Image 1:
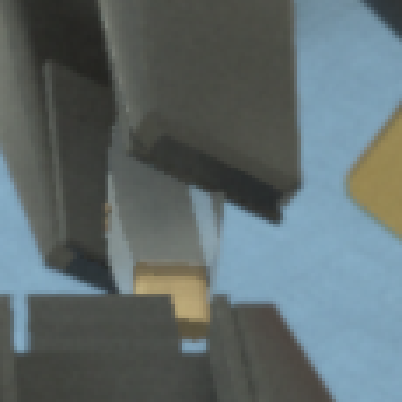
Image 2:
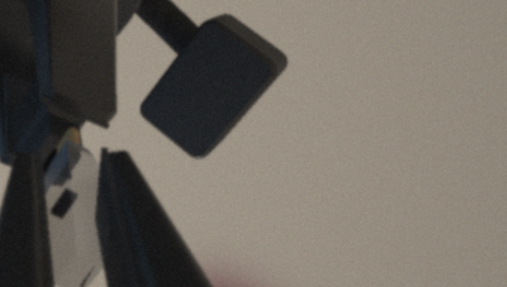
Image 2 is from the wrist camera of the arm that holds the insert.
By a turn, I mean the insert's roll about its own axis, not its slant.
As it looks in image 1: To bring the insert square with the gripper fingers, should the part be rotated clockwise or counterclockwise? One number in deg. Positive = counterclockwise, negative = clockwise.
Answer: -29

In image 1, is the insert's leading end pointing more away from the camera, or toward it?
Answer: toward

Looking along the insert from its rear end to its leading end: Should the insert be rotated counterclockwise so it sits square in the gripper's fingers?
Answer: yes

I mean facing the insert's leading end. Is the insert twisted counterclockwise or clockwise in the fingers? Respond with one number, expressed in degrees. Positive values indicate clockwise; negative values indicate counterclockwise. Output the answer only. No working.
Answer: -29

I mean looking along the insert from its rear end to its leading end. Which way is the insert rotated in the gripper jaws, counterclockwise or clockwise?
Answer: clockwise
